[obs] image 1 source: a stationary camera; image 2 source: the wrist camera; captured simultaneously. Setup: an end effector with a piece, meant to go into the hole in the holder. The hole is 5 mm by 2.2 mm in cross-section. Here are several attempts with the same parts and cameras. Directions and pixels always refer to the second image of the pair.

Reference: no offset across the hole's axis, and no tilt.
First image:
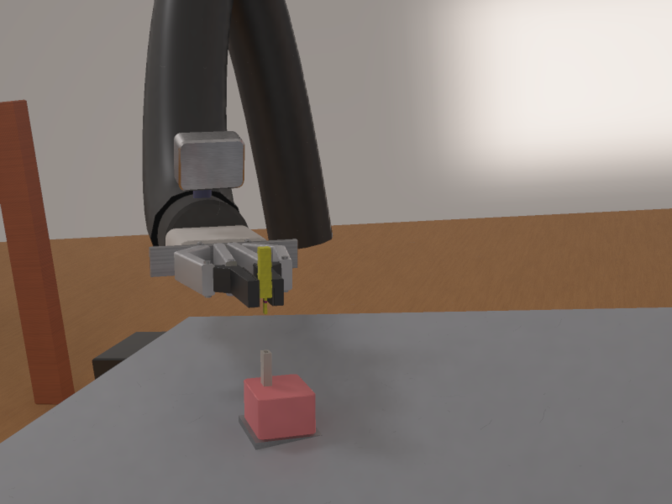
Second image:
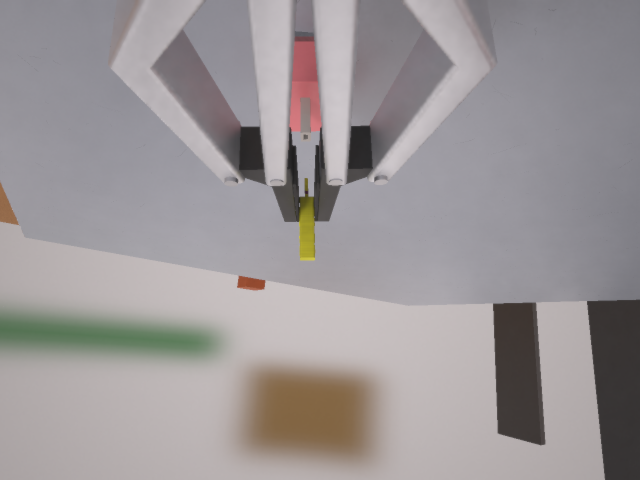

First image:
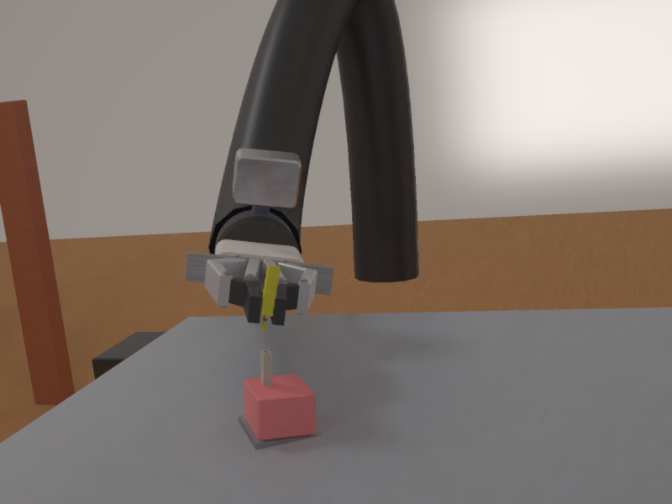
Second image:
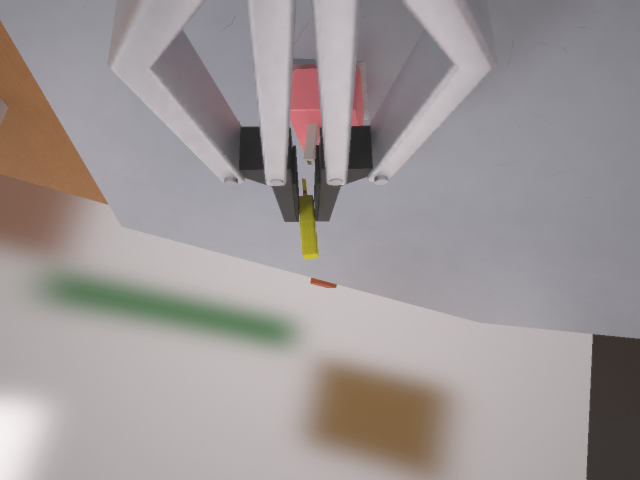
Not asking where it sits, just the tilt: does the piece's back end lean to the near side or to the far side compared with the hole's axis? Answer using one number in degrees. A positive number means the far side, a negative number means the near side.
-8
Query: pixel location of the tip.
[304, 180]
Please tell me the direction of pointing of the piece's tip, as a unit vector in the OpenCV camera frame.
[-0.09, -0.93, 0.35]

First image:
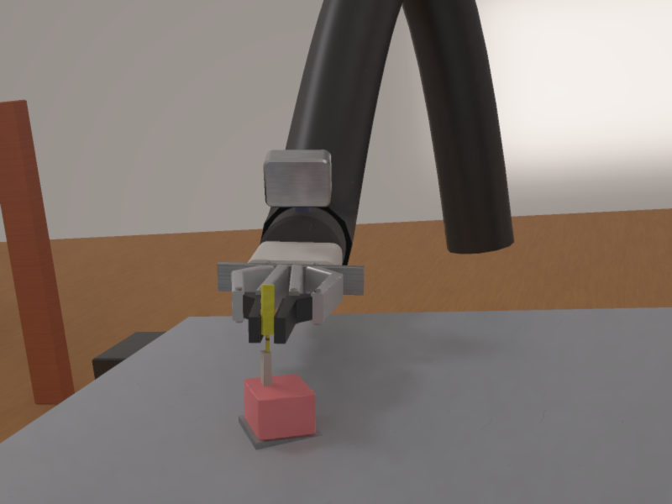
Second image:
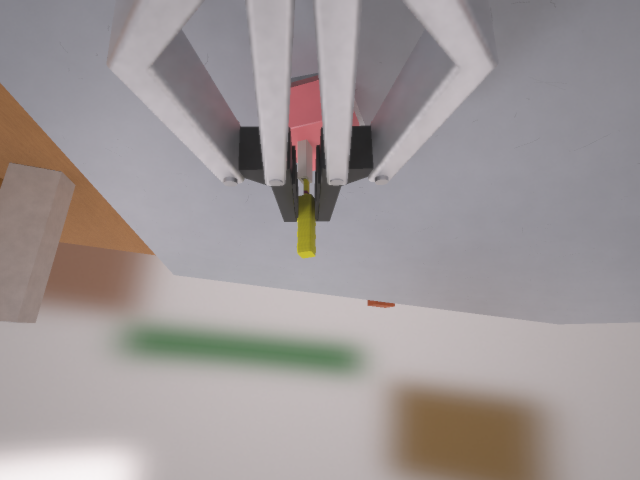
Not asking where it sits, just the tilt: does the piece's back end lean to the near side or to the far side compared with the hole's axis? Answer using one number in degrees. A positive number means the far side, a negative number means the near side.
-8
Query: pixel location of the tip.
[306, 181]
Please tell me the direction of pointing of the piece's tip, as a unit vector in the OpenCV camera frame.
[0.00, -0.91, 0.42]

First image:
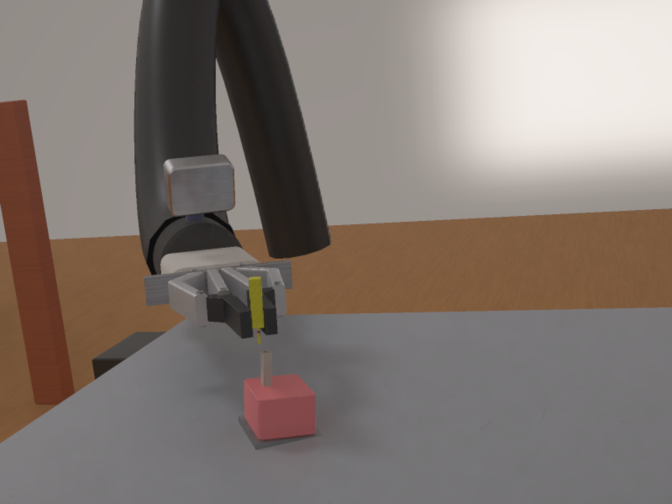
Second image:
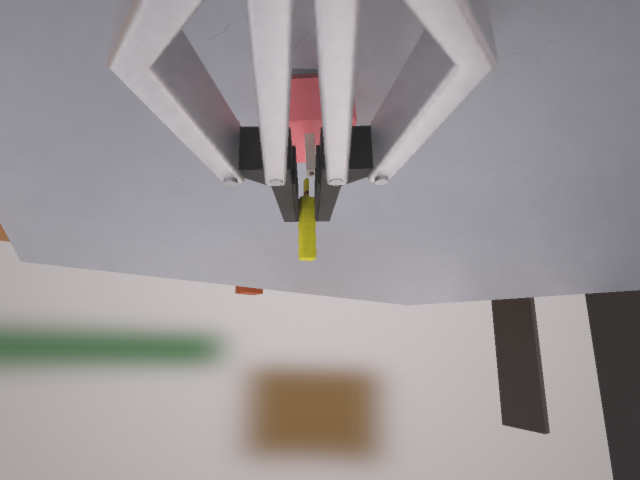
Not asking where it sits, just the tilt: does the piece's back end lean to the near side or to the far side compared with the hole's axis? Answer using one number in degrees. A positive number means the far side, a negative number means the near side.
0
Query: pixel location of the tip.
[306, 179]
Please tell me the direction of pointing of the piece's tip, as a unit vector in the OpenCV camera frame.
[-0.02, -0.97, 0.24]

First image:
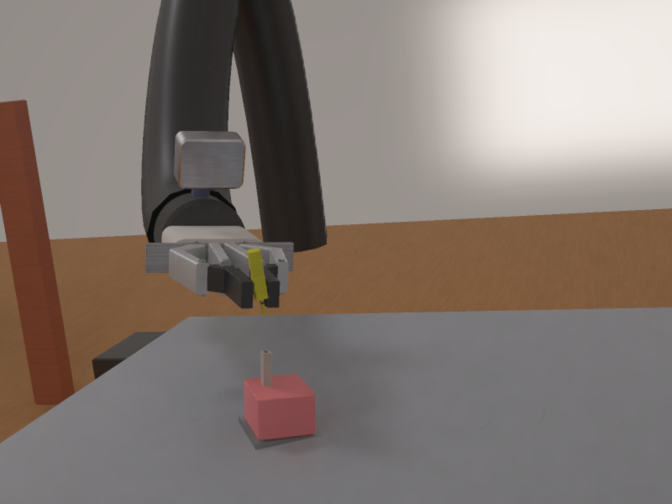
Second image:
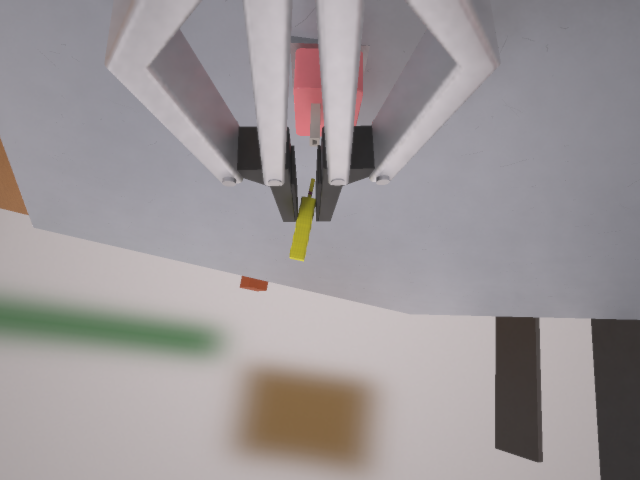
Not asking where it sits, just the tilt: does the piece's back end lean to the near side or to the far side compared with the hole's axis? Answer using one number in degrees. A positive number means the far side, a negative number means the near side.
5
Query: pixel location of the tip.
[313, 179]
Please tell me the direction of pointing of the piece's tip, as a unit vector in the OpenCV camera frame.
[0.19, -0.97, 0.16]

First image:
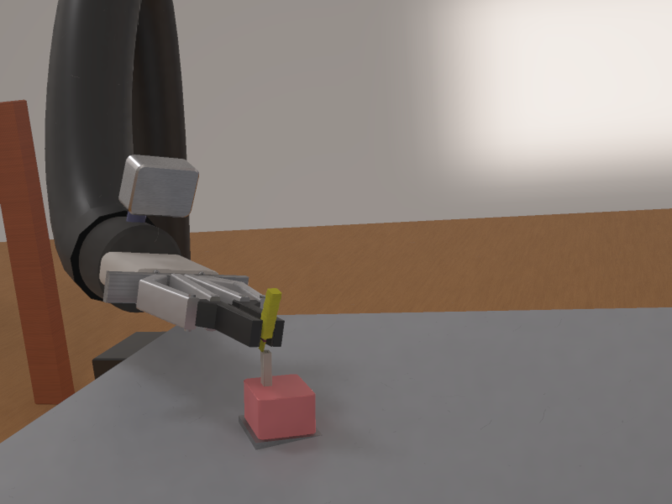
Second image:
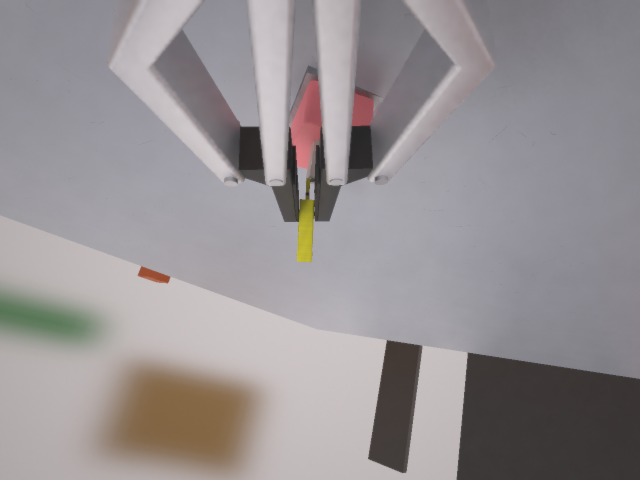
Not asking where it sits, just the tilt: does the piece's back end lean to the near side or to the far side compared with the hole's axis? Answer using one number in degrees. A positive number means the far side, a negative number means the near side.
17
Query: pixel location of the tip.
[308, 178]
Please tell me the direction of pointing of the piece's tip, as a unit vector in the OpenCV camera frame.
[0.05, -1.00, -0.01]
